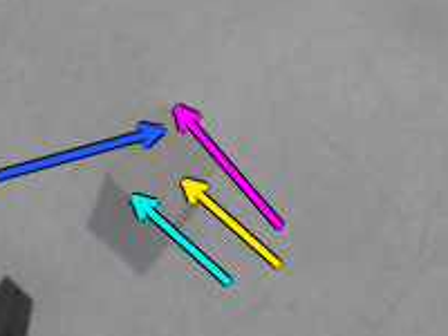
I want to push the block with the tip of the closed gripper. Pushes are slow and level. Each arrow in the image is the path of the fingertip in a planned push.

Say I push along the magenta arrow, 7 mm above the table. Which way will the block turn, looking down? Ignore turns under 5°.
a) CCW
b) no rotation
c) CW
a
